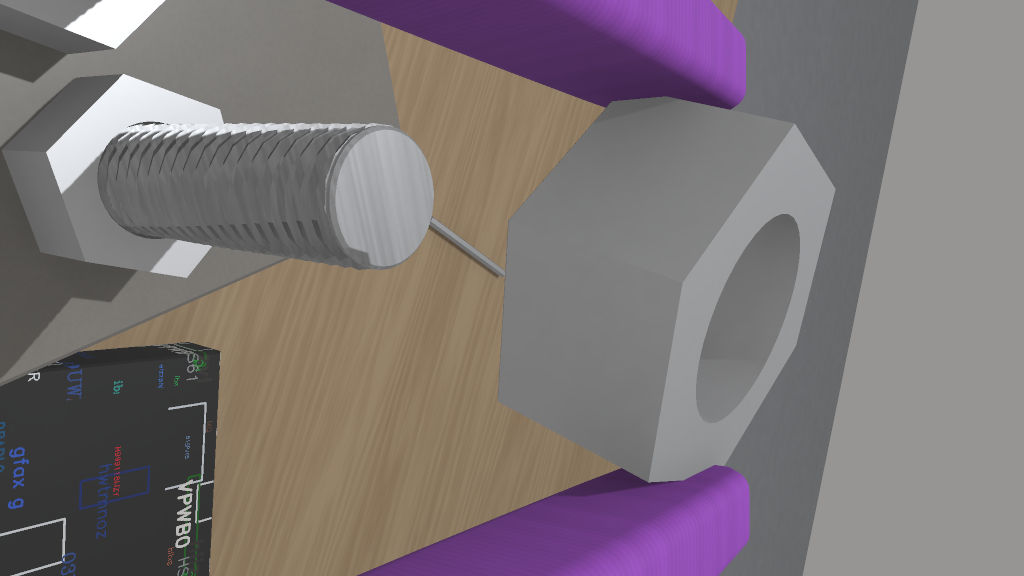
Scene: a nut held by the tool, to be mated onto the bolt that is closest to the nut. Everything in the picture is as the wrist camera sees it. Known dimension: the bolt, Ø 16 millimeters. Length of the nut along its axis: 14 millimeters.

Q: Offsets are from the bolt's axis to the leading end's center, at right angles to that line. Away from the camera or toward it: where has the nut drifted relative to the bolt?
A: Toward it

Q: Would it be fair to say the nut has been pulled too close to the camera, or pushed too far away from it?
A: pulled

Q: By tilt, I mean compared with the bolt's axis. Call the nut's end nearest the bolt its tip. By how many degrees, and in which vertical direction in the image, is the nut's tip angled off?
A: 11.8° up

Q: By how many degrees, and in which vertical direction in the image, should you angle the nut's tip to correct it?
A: 11.8° down

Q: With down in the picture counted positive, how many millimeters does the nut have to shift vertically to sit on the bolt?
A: -4.2 mm

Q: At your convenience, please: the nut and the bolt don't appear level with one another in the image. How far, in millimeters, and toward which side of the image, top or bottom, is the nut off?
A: Toward the bottom, 4.2 mm

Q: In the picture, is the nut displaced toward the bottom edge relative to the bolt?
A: Yes
